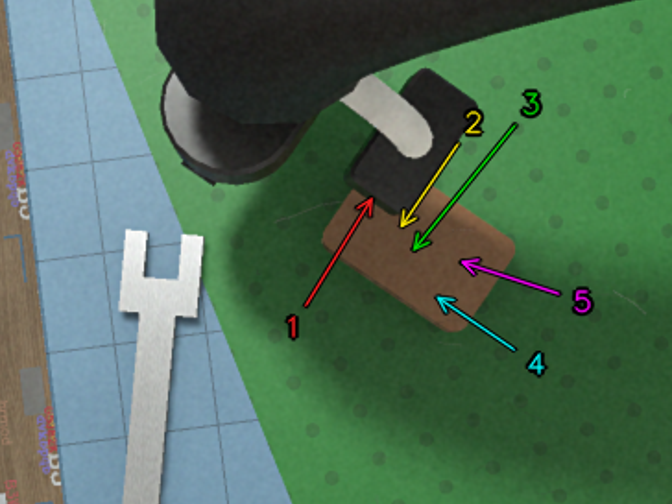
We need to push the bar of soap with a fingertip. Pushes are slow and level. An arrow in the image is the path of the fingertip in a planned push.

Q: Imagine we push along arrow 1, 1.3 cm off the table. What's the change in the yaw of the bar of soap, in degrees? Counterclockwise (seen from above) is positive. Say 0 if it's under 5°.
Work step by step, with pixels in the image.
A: The push goes from [305, 305] to [371, 199].
In the image, it goes mostly up.
The center of mass is at [417, 245].
The push's line passes left of the center of mass.
Pushing up, left of the center of mass, turns it clockwise.
Answer: -38
